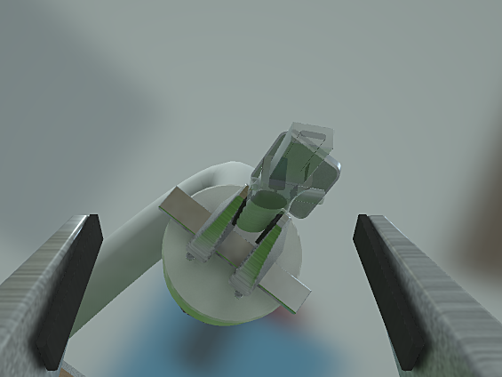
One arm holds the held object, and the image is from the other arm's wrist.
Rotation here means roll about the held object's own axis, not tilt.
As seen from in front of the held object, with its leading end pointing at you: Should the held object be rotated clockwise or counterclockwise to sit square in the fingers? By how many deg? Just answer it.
clockwise, 30 deg
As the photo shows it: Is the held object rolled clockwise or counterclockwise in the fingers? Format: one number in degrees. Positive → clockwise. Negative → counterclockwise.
-30
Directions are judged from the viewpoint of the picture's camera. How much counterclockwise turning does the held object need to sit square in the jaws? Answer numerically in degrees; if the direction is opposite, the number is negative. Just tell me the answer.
-30
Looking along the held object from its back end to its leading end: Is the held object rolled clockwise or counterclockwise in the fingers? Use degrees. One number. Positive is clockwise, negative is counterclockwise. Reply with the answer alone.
30
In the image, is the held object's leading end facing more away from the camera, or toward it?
toward
